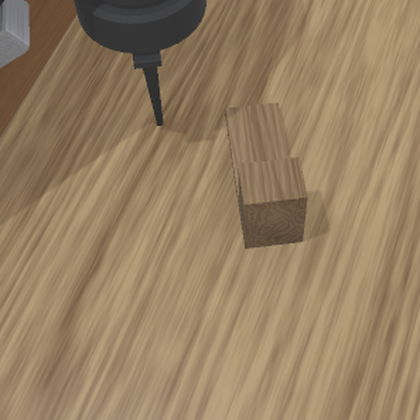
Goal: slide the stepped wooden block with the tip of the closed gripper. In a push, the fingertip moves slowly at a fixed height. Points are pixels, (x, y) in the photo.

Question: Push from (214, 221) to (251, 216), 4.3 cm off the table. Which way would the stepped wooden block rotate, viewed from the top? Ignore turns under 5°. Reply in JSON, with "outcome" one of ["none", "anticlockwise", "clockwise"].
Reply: {"outcome": "anticlockwise"}
